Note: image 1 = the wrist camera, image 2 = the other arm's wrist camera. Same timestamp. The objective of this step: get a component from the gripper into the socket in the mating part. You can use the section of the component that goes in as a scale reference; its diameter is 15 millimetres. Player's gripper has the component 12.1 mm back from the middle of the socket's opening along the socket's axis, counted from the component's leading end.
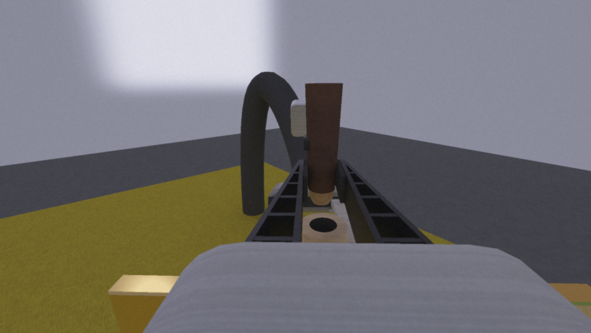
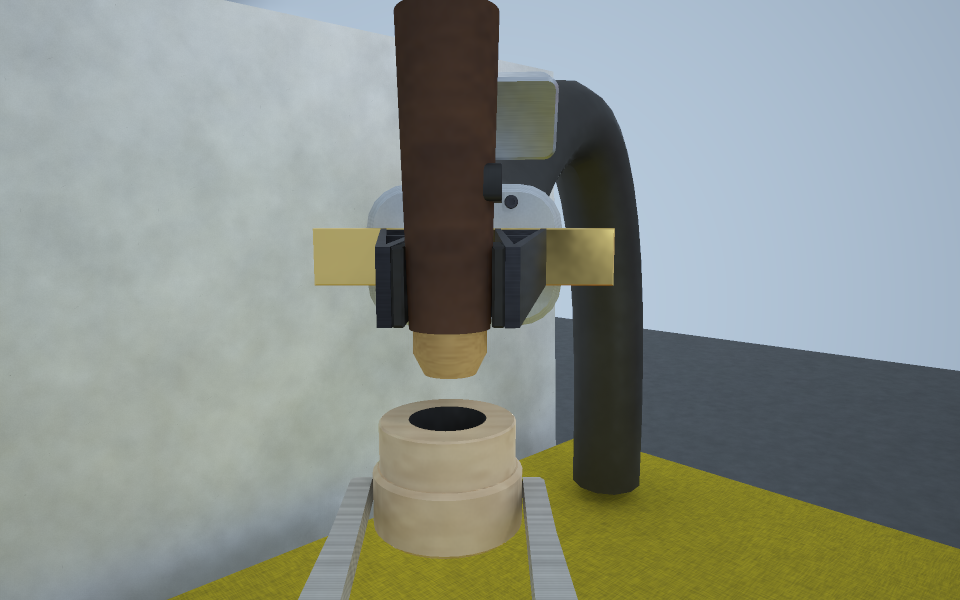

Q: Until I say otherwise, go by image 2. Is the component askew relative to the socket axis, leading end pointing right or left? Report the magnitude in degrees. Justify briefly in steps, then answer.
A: Leading end at [450, 372]
50 mm back along its center line: [447, 122]
If it were straight, that would be at [448, 121]
The difference has a component of 0.8 px left
At about 5.14 px/mm, that's 0.8 / 5.14 = 0.2 mm
Its back end leans asin(0.2 / 50) = 0° that way
So: 0°

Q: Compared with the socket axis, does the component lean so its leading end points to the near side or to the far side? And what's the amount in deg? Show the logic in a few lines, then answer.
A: Leading end at [450, 372]
50 mm back along its center line: [447, 122]
If it were straight, that would be at [448, 121]
The difference has a component of 0.8 px to the far side
At about 0.81 px/mm, that's 0.8 / 0.81 = 1.0 mm
Its back end leans asin(1.0 / 50) = 1° that way, so its leading end points to the near side
So: near side, 1°

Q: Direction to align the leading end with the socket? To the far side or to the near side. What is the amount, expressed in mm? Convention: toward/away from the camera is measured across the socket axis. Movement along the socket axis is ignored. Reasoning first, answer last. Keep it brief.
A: Image 2: leading end at [450, 372], socket at [447, 418]
Image 1: leading end at [321, 201], socket at [323, 224]
Let g be the gap along the axis, d the offset away from image 2's camera, and s the offset to the right in image 2
s ≈ 0.6 mm
In image 2 it looks 9.1 mm out along the axis: 0.95 g + 0.31 d = 9.1
In image 1 it looks 14.2 mm out along the axis: 0.85 g - 0.52 d - 0.07 s = 14.2
Solving: g = 12.1 mm, d = -7.7 mm
So: far side, 7.7 mm
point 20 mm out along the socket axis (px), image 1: [323, 194]
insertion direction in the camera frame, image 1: [0.02, 0.95, 0.32]
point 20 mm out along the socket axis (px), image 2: [447, 328]
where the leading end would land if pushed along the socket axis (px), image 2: [450, 429]
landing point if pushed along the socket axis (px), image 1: [320, 218]

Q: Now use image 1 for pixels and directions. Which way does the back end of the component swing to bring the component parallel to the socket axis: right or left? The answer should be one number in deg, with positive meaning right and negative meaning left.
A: 0
